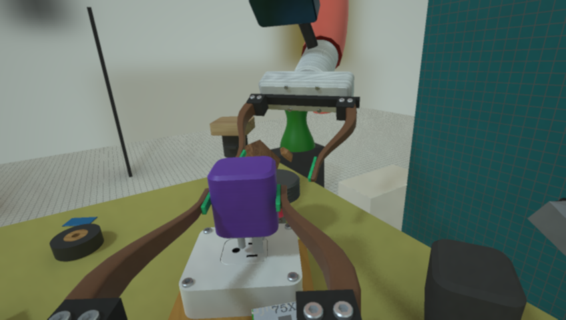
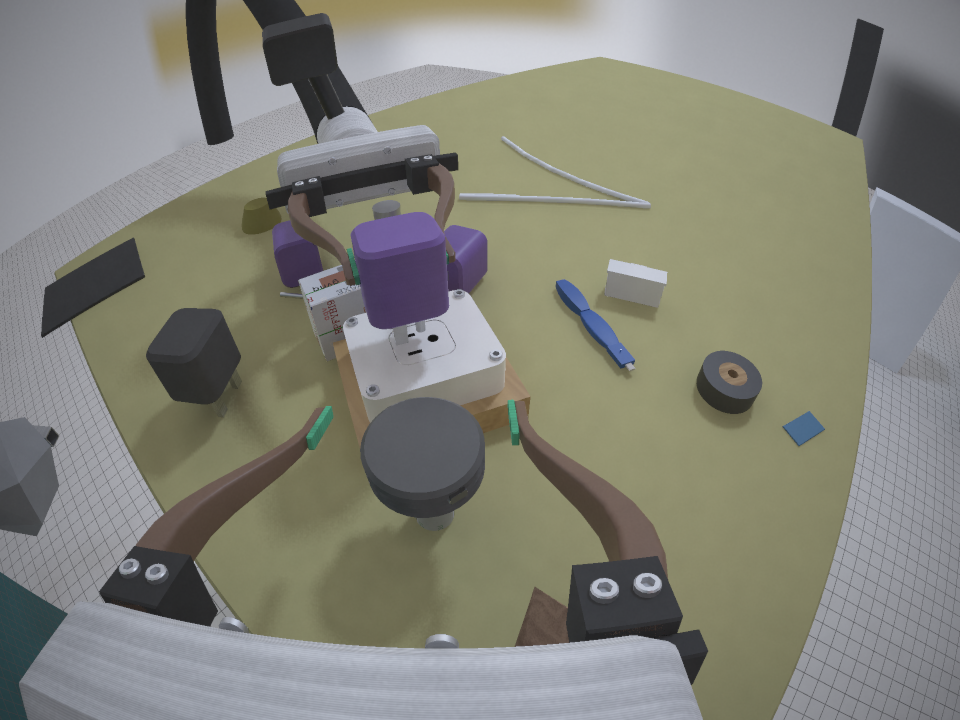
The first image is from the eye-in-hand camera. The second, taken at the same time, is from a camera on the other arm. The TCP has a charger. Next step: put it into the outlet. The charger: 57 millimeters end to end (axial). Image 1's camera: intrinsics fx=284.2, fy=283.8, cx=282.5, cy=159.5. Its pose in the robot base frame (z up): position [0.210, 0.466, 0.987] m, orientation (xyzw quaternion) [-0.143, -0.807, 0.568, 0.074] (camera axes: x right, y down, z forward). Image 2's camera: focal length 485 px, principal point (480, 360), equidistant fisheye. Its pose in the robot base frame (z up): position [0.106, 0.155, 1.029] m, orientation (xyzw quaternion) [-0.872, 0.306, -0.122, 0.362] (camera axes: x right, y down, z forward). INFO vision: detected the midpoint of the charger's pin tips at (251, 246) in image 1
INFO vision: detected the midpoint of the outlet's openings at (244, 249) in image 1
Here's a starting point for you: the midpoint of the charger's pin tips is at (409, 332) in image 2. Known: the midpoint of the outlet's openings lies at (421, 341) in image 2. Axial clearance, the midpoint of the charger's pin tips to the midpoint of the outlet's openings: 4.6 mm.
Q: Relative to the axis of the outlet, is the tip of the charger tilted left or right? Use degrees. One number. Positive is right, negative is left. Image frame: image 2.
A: 0

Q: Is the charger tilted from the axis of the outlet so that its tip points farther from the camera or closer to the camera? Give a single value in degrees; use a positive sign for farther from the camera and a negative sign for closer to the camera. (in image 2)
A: -1

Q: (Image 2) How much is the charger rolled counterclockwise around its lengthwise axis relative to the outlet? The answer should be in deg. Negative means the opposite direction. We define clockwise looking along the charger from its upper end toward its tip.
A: -1

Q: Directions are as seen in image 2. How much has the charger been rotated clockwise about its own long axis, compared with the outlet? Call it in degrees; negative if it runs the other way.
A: 1

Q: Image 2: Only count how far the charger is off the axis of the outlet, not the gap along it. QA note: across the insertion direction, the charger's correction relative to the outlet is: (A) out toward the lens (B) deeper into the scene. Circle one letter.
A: A

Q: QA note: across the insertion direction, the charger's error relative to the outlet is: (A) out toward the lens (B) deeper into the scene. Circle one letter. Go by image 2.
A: B
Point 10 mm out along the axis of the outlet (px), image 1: (243, 237)
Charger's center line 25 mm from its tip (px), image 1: (247, 212)
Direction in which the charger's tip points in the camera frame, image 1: [0.05, 0.93, 0.36]
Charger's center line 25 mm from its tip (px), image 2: (403, 291)
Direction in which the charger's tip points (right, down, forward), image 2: [0.01, 0.72, 0.70]
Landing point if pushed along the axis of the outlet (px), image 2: (410, 339)
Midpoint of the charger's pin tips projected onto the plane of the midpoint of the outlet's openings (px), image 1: (251, 252)
